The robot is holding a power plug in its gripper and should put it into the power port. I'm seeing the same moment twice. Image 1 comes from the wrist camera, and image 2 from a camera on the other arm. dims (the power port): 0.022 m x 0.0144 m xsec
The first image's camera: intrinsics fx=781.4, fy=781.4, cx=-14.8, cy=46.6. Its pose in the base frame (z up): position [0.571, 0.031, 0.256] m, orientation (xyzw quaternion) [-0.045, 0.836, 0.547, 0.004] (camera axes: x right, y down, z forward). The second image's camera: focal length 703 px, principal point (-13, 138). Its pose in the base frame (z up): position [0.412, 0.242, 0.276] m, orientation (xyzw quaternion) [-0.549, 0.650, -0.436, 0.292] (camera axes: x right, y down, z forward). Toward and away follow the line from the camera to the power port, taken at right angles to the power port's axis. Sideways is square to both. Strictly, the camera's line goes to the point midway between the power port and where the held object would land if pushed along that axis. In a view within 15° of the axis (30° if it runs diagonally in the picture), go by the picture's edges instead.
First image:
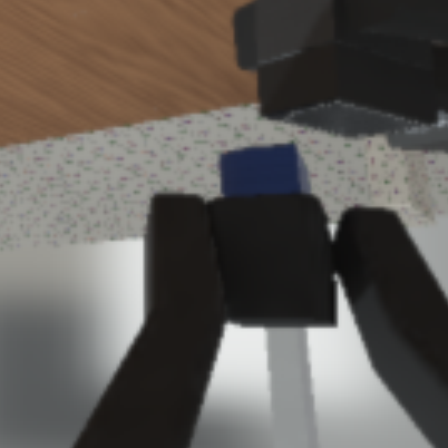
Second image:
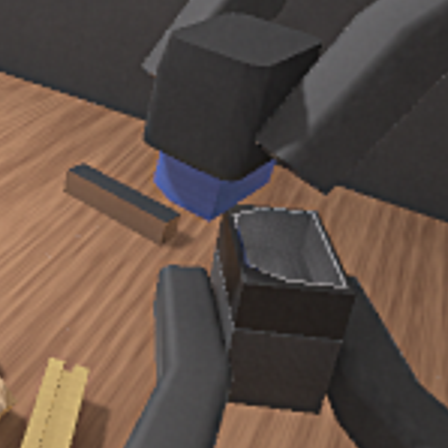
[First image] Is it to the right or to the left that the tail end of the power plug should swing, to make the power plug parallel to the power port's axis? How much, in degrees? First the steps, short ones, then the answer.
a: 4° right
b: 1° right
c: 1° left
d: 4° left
Leading end at (263, 159)
20 mm back along its center line: (274, 269)
If it were straight, that would be at (266, 269)
The difference has a component of 7.7 px to the right
At about 5.93 px/mm, that's 7.7 / 5.93 = 1.3 mm
Its tail end leans asin(1.3 / 20) = 4° that way, so its leading end points to the left
=> d

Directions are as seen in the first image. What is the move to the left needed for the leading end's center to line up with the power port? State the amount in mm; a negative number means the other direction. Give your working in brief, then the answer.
Leading end at (263, 159), power port at (347, 121)
Gap along the axis ≈ 6.3 mm
Pushed straight in, it lands at (262, 127)
Its miss has a component of 85.3 px to the left
Scale that way ≈ 5.82 px/mm
Offset = 85.3 / 5.82 = 14.7 mm
=> -14.7

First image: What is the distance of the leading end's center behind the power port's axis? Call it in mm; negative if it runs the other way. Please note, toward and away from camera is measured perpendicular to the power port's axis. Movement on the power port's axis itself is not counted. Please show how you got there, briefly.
The first image: leading end at (263, 159), power port at (347, 121)
The second image: leading end at (206, 185), power port at (283, 242)
Let g be the gap along the axis, d the offset away from the first image's camera, and s the offset to the right in the first image
s ≈ -14.7 mm
In the first image it looks 6.9 mm out along the axis: 0.97 g + 0.24 d + 0.01 s = 6.9
In the second image it looks 6.7 mm out along the axis: 0.85 g - 0.48 d - 0.22 s = 6.7
Solving: g = 6.3 mm, d = 3.9 mm
=> 3.9

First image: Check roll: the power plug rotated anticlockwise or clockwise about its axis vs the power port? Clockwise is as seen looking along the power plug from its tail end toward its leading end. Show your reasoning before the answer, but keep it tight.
Across its leading end, its midline runs from (226, 162) to (302, 156)
Matched to the power port, that would run from (237, 166) to (291, 152)
So it's rolled about 37° clockwise
=> Clockwise
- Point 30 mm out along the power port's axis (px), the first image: (359, 296)
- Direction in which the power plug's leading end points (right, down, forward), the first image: [0.04, -0.92, 0.38]
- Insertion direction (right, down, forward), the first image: [0.08, -0.94, 0.32]
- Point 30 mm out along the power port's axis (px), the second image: (321, 86)
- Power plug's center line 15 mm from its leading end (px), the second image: (226, 113)
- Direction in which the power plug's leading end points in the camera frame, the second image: [-0.08, 0.88, 0.47]
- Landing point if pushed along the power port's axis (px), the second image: (202, 214)
